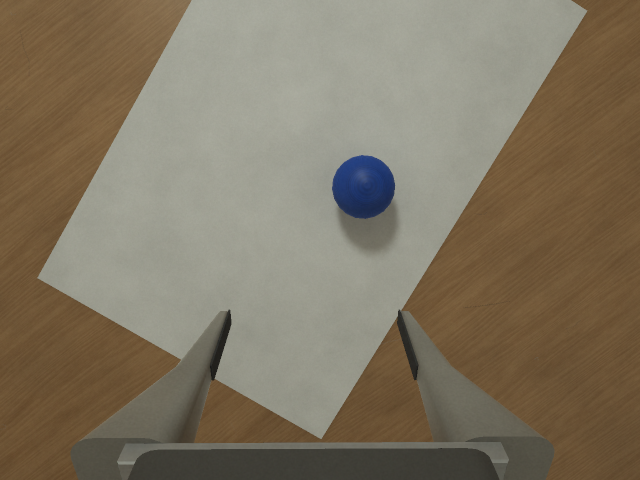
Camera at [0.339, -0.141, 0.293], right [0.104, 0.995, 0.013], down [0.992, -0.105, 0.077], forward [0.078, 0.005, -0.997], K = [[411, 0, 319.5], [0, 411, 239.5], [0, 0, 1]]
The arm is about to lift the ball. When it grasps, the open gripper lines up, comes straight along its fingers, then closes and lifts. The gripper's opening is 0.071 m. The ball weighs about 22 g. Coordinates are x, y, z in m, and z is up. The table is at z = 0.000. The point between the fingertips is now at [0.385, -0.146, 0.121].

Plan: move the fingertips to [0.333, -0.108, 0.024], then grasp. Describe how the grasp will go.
It's held firmly, and lifts cleanly.
